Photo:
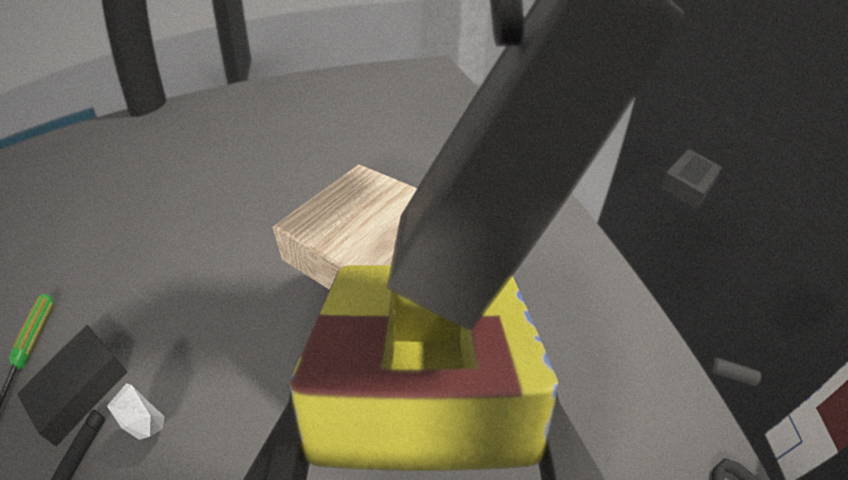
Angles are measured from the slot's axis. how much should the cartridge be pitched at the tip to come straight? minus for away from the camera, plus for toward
+2°

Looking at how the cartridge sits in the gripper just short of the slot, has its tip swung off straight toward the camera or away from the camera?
Its tip has swung 2° away from the camera.

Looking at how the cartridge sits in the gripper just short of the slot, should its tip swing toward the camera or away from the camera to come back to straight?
Its tip should swing 2° toward the camera.

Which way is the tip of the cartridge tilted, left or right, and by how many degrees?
Left, 31 degrees

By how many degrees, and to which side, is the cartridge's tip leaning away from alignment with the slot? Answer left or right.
31 degrees, left

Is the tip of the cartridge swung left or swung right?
It's swung left.
